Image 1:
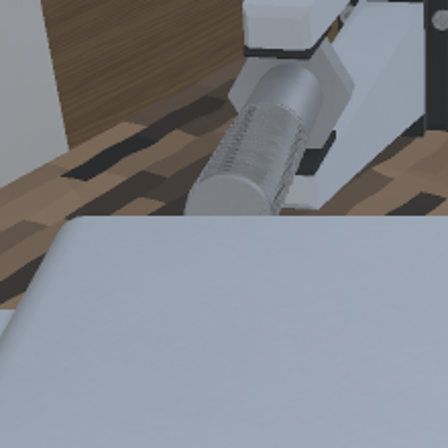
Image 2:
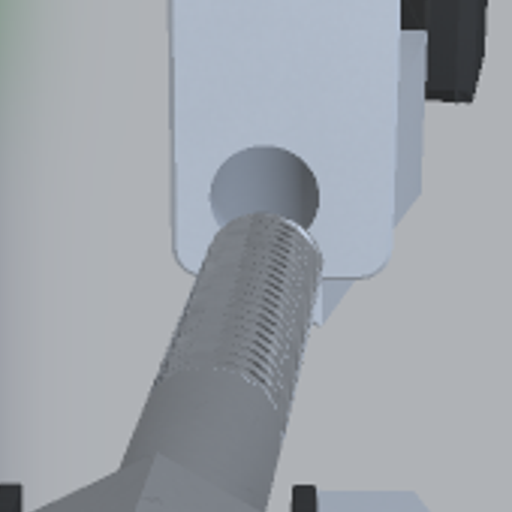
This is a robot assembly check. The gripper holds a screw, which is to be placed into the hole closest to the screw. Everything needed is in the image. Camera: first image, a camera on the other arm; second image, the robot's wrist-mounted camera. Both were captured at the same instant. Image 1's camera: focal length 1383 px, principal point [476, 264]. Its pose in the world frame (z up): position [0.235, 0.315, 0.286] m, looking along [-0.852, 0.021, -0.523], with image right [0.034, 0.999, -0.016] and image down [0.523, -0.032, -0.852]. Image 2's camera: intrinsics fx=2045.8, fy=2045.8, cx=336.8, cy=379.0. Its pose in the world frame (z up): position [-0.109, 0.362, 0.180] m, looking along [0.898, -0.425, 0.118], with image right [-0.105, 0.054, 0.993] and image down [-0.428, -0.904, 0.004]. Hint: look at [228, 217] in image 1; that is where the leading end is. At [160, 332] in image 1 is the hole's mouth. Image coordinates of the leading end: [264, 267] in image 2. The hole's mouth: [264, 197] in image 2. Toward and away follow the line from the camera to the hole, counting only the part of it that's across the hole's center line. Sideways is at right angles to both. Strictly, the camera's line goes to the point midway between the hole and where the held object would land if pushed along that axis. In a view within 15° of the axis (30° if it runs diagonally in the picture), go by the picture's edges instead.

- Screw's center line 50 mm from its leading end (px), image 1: [278, 119]
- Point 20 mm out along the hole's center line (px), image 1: [188, 252]
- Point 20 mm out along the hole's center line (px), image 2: [262, 264]
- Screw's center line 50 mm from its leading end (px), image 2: [191, 494]
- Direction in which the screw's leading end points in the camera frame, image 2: [0.08, -0.40, 0.91]
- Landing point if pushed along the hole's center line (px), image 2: [267, 166]
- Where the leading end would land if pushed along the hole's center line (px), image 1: [194, 330]

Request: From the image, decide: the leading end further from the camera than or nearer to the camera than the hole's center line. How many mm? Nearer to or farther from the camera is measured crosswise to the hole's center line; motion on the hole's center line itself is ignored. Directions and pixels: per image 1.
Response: Nearer, 2 mm

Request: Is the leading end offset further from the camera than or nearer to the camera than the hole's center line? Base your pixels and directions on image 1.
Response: Nearer

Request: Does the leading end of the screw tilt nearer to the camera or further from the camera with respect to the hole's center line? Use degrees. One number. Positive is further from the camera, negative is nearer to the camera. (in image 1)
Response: -5

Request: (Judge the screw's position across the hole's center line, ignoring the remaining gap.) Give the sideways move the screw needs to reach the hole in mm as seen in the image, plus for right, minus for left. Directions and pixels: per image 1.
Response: -3 mm

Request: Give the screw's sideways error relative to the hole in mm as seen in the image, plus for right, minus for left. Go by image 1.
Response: +3 mm
